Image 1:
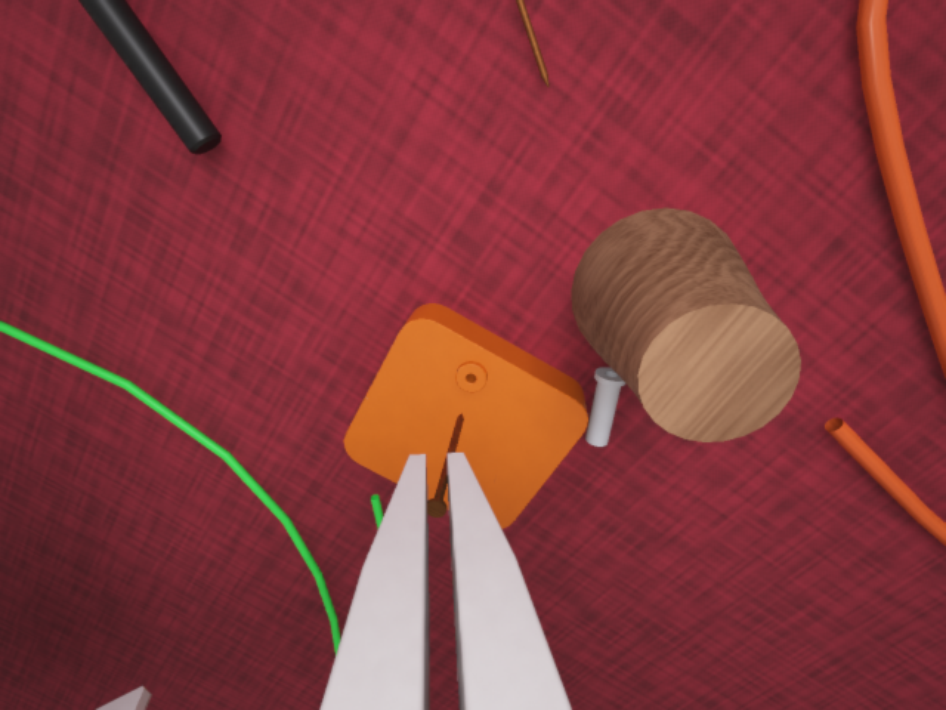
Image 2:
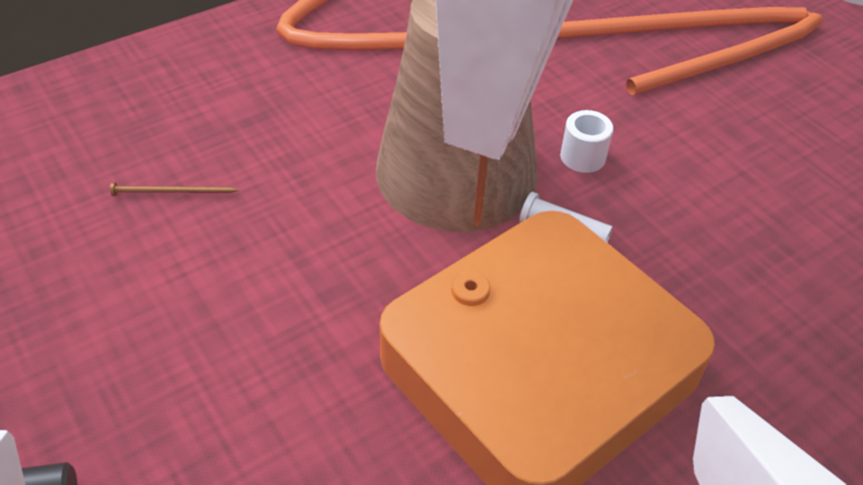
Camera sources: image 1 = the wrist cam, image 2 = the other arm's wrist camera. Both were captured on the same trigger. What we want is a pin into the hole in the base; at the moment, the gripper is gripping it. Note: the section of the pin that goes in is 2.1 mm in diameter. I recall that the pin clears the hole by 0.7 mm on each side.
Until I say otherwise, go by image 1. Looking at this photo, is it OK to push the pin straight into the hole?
Yes. It's lined up and straight, so slide it straight in.
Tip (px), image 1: (461, 413)
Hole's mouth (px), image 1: (471, 378)
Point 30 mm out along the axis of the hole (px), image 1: (458, 426)
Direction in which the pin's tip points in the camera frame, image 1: [0.12, -0.40, 0.91]
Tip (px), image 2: (476, 227)
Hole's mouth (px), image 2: (471, 285)
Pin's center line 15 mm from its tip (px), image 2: (481, 185)
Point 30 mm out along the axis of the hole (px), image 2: (479, 209)
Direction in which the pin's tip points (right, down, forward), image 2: [-0.03, 0.66, 0.75]
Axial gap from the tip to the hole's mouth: 23 mm
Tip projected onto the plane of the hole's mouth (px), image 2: (470, 284)
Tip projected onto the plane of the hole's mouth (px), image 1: (471, 378)
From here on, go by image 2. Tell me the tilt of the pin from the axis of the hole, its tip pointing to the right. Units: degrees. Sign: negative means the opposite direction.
0
